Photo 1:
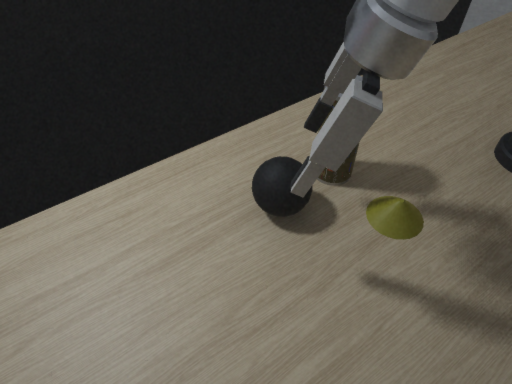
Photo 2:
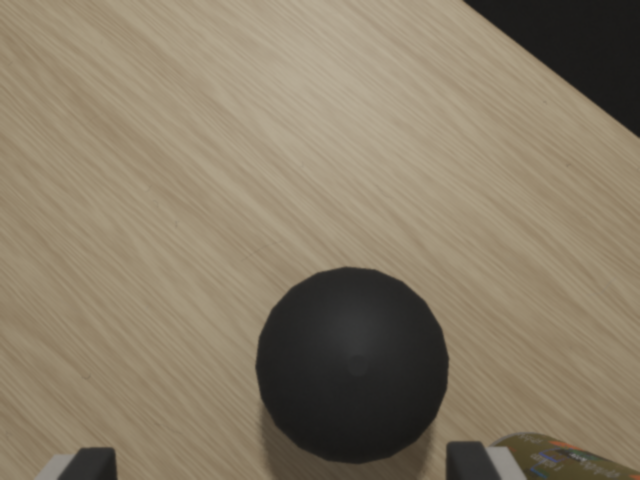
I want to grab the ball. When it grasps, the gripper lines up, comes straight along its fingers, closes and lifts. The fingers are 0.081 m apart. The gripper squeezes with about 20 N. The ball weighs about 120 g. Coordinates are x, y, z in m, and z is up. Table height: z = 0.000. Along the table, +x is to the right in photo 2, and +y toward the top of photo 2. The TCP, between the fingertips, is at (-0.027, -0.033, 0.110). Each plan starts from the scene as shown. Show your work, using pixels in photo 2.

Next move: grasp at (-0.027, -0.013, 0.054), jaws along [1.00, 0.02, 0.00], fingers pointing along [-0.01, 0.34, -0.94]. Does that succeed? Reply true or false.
Open fingertips: (175, 378) and (408, 374)
Their height above the table: 0.054 m
Way in: a finger hits the ball at (416, 397).
Answer: false

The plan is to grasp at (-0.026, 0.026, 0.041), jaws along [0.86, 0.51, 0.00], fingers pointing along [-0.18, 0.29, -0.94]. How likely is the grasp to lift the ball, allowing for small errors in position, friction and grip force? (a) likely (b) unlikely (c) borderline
Open fingertips: (204, 325) and (387, 216)
Their height above the table: 0.041 m
Way in: clear.
The fingers overlap it by 0.023 m from their tips.
They meet a corner or a slope.
That's too steep for friction to hold.
Answer: b

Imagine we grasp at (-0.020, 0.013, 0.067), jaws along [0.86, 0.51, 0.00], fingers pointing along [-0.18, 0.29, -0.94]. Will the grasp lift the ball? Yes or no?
Open fingertips: (206, 362) and (415, 238)
Their height above the table: 0.067 m
Way in: clear.
The fingers overlap it by 0.002 m from their tips.
They meet a corner or a slope.
That's too steep for friction to hold.
Answer: No

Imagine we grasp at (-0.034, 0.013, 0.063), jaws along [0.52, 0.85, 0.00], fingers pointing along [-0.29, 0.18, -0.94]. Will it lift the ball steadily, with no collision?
Open fingertips: (204, 406) and (331, 203)
Their height above the table: 0.063 m
Way in: clear.
Between the pads: nothing. They close 0.003 m to the side of it.
Answer: No

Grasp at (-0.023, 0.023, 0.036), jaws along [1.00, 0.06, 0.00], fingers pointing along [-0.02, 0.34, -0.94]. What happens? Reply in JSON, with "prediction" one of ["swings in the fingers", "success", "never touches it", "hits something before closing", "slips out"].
Open fingertips: (201, 285) and (409, 273)
Their height above the table: 0.036 m
Way in: a finger hits the ball at (422, 307).
Answer: {"prediction": "hits something before closing"}
